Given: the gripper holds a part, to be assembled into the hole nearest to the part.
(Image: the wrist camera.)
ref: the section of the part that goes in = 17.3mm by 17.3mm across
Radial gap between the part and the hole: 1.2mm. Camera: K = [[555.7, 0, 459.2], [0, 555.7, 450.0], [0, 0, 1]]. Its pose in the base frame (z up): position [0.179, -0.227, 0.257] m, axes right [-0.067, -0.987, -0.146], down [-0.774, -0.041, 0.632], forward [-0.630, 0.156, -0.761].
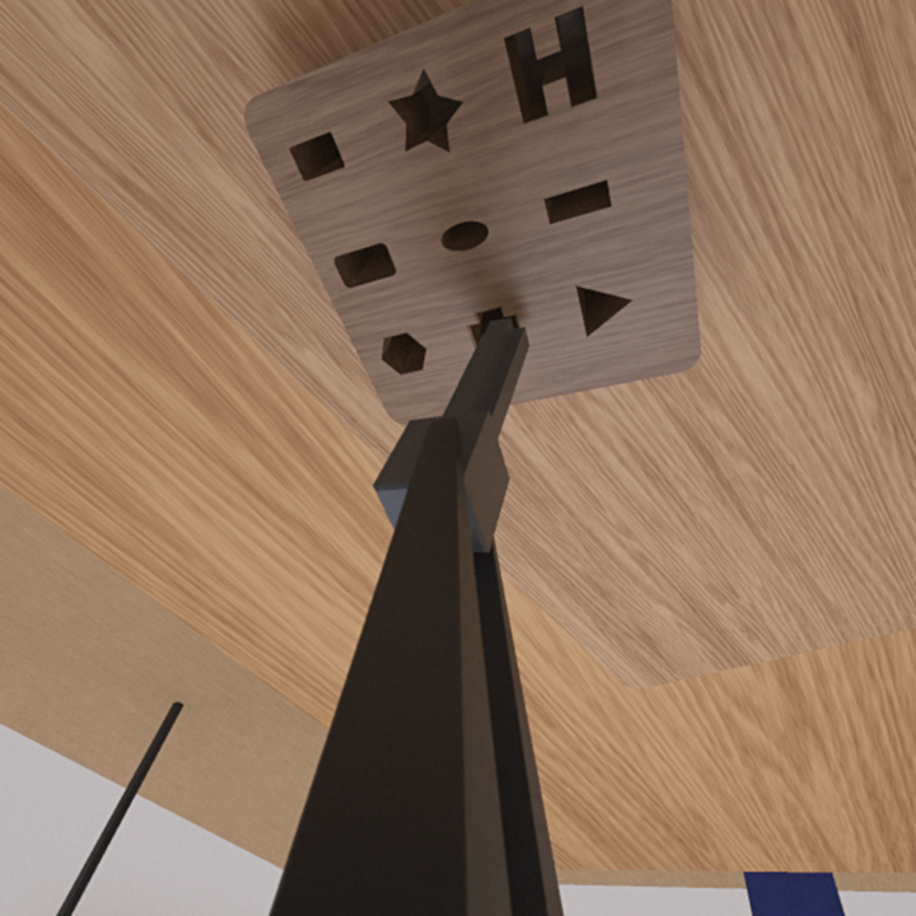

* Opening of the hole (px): [495, 332]
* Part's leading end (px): [506, 339]
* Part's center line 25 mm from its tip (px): [493, 371]
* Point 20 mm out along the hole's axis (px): [490, 357]
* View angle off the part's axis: 28.1 deg
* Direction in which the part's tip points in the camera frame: [0.25, -0.60, 0.76]
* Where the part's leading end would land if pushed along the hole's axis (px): [508, 326]
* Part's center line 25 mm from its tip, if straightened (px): [500, 373]
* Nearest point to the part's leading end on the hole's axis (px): [492, 346]

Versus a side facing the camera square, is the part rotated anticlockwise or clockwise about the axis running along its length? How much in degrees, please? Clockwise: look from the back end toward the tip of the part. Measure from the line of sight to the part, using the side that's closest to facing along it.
Anticlockwise, 34.7 deg

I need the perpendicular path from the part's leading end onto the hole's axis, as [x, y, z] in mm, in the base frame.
[-2.9, 5.4, 0.0]

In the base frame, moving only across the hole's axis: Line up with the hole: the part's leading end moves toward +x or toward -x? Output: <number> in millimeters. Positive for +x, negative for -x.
-2.9

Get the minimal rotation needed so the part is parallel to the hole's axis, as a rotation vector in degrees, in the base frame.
[6, -2, 0]

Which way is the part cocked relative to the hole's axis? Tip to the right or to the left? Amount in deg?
Right, 6.1 deg

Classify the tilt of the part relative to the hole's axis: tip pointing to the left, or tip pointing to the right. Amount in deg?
Right, 6.1 deg

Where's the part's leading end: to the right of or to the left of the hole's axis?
Right

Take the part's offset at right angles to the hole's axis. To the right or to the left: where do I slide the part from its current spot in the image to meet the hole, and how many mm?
To the left, 4.7 mm

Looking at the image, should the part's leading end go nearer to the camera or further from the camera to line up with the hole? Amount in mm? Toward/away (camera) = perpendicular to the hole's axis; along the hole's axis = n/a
Further, 3.9 mm

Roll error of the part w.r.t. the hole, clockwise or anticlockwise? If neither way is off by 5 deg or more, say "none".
none

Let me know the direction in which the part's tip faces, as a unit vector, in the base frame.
[-0.03, -0.10, -0.99]

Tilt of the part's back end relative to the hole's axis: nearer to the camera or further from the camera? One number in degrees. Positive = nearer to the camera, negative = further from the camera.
0.9

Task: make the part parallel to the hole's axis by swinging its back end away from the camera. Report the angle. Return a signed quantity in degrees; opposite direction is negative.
0.9
